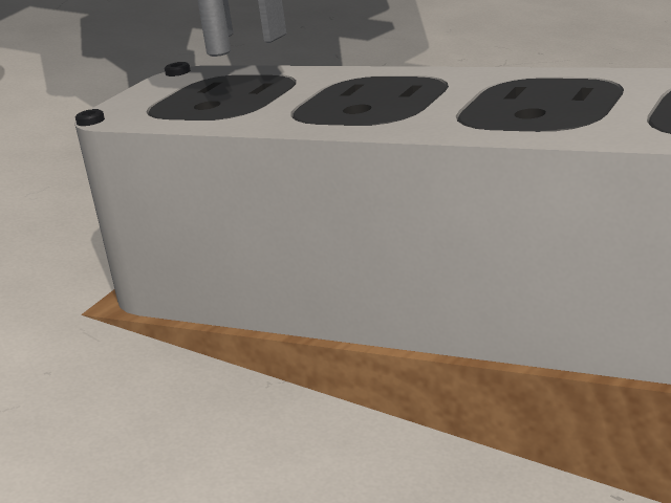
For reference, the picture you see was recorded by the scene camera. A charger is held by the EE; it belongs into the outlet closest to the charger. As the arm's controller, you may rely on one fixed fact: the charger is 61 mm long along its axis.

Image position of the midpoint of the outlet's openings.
(222, 95)
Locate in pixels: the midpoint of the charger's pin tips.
(235, 45)
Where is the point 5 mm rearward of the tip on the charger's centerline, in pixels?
(231, 20)
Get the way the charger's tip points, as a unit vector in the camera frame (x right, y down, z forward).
[0.12, 0.91, 0.40]
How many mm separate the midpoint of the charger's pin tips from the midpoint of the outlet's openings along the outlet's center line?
11 mm
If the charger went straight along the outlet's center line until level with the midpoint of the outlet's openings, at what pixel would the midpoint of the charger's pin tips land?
(244, 100)
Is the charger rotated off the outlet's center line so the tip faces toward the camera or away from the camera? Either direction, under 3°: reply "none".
none
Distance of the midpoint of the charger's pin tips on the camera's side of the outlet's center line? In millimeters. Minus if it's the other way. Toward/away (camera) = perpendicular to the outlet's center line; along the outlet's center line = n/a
+6
